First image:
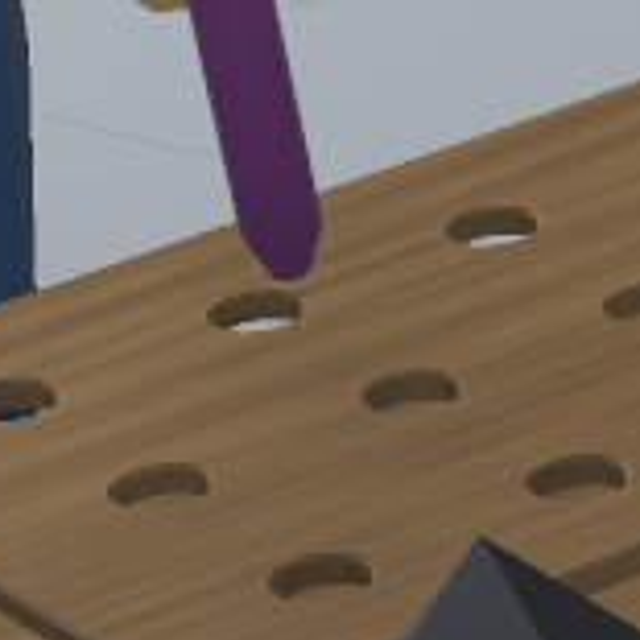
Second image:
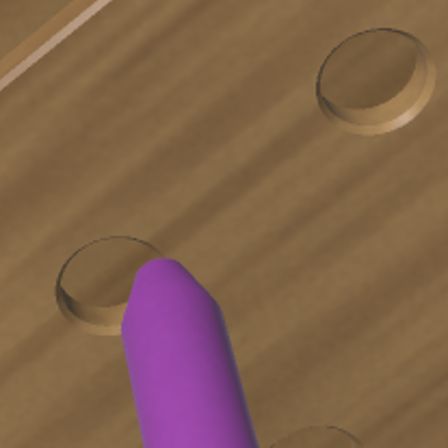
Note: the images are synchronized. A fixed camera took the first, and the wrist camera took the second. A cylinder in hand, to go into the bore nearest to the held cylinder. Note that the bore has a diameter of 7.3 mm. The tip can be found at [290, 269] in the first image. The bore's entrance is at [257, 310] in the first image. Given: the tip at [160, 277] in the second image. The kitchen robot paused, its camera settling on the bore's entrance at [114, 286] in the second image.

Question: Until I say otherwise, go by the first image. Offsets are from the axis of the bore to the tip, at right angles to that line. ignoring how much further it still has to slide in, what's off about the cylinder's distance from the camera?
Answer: it's too far
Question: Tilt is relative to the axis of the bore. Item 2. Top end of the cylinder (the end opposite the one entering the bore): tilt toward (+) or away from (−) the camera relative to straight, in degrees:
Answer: 8°
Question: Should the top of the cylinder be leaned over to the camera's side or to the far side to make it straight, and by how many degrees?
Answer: To the far side, 8 degrees.
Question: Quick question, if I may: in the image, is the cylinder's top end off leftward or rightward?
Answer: It is off 3° leftward.
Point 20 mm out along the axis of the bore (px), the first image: [218, 75]
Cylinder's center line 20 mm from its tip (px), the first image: [242, 51]
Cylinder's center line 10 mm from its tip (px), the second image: [190, 402]
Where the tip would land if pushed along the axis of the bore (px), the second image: [153, 254]
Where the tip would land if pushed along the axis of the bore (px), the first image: [295, 296]
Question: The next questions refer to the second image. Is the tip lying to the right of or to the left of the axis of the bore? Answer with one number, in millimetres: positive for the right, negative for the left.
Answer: +3
